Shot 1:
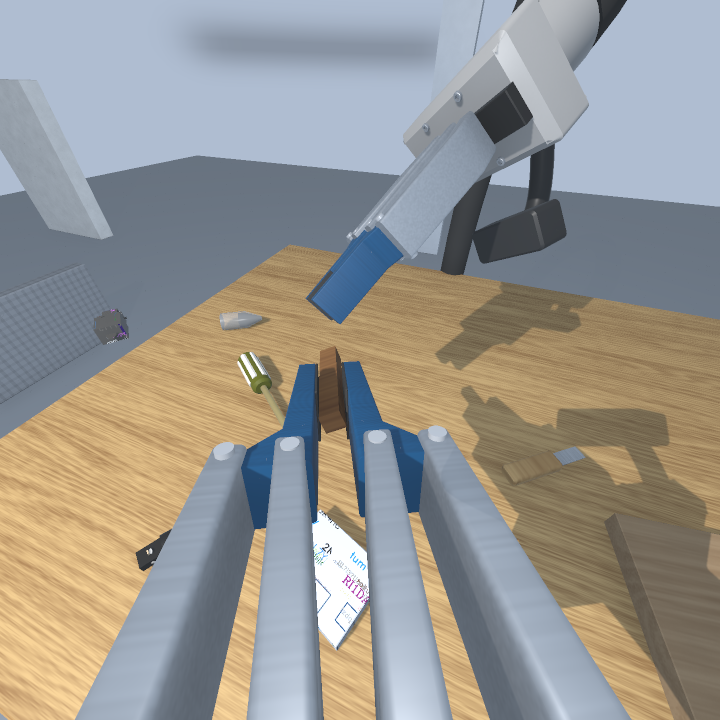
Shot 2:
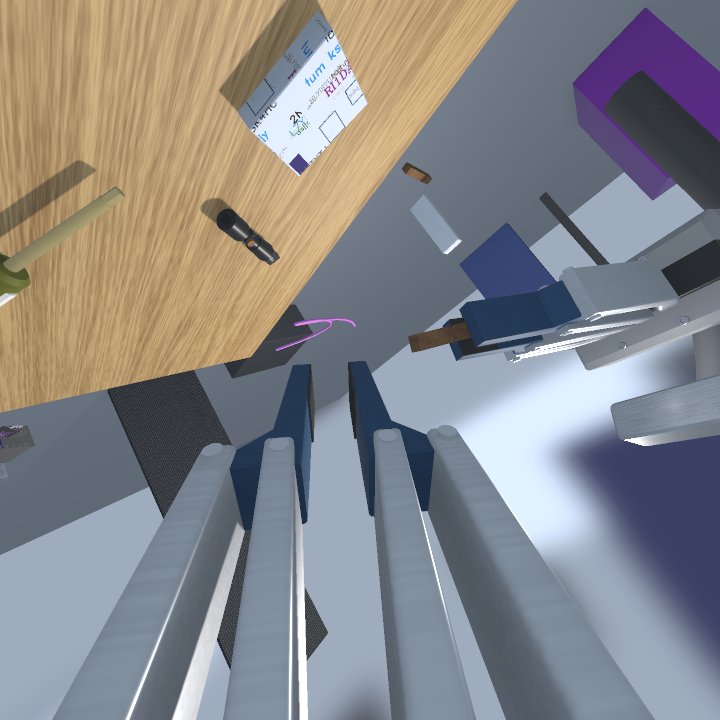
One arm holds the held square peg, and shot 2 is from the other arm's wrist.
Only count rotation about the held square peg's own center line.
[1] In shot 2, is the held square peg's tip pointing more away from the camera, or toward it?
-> Toward
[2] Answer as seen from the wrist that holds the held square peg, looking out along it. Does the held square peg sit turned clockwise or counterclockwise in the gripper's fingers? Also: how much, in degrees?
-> Counterclockwise, 18°
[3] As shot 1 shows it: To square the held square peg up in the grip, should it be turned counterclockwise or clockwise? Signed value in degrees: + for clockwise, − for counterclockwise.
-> 18
